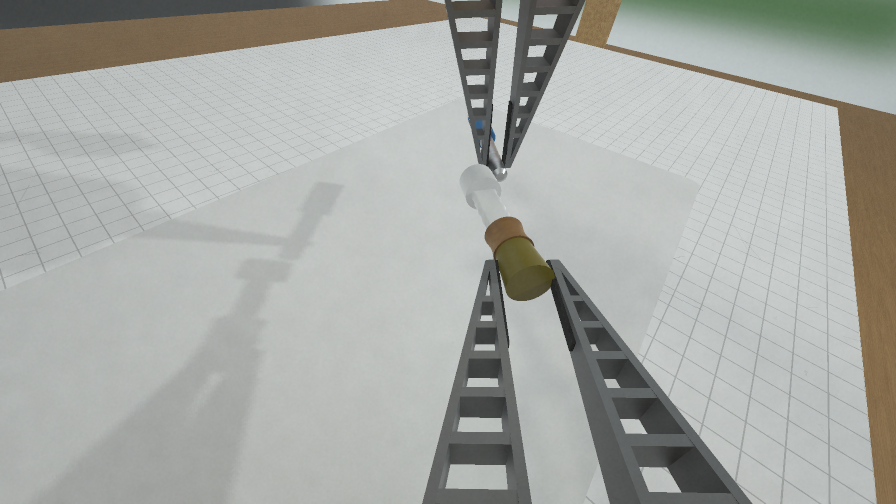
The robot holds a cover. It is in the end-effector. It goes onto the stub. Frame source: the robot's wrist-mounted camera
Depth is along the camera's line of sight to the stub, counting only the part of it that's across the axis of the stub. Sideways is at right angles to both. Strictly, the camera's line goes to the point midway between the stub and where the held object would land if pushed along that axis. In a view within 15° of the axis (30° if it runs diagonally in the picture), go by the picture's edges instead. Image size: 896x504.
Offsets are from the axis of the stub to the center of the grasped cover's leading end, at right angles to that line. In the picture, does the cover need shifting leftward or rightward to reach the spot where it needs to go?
It needs shifting rightward.

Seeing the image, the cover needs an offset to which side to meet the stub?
The right

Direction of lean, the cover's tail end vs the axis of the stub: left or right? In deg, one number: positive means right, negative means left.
6

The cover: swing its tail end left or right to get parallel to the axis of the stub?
left

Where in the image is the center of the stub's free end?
(500, 176)

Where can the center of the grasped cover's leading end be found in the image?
(476, 179)

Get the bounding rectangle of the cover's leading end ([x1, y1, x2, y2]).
[459, 163, 492, 194]

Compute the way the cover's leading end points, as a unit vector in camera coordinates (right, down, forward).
[-0.18, -0.64, 0.74]

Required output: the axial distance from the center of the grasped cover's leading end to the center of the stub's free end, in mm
1.7 mm

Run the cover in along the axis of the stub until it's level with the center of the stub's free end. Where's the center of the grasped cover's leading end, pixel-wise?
(475, 178)

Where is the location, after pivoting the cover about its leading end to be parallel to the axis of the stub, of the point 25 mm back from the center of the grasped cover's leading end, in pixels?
(483, 208)

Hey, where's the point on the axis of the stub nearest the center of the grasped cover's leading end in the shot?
(500, 178)
